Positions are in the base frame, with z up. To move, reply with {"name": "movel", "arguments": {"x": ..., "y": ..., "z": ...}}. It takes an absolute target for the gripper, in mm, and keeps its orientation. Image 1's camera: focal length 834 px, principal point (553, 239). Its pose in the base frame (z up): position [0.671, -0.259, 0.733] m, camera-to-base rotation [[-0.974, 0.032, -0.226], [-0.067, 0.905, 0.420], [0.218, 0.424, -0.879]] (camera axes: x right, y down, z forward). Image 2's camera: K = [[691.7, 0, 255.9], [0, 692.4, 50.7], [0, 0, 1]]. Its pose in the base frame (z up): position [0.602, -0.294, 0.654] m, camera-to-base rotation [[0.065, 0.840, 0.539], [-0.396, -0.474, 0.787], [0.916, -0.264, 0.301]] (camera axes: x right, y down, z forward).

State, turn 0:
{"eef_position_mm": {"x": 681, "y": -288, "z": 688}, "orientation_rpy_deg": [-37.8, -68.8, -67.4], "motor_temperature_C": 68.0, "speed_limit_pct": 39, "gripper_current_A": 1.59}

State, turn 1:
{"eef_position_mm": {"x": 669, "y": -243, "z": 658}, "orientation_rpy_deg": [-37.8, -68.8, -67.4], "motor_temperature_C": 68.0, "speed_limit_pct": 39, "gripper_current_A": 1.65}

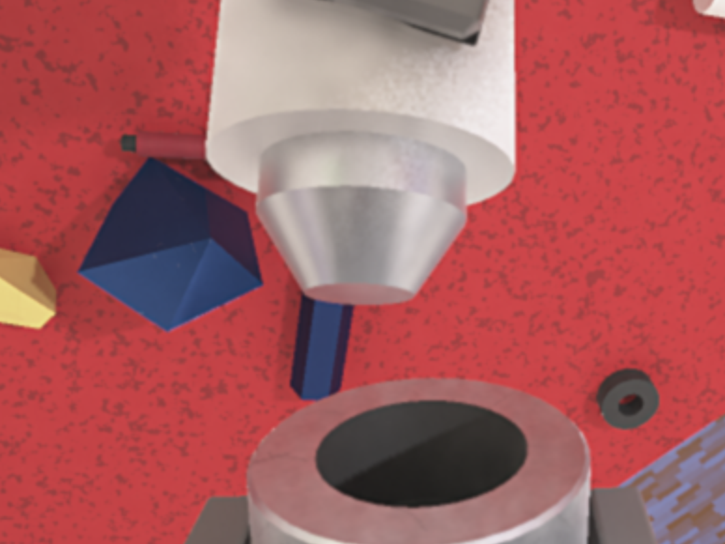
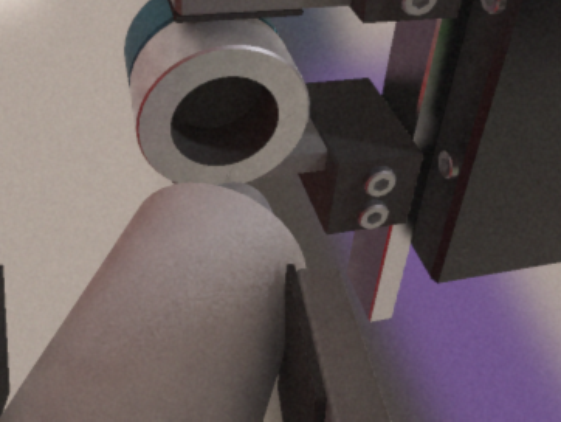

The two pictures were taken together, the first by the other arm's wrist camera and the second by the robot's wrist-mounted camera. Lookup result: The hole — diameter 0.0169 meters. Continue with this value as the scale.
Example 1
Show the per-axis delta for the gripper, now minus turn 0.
{"x": -12, "y": 45, "z": -30}
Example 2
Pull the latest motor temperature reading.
68.0 C
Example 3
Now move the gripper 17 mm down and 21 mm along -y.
{"name": "movel", "arguments": {"x": 669, "y": -264, "z": 641}}
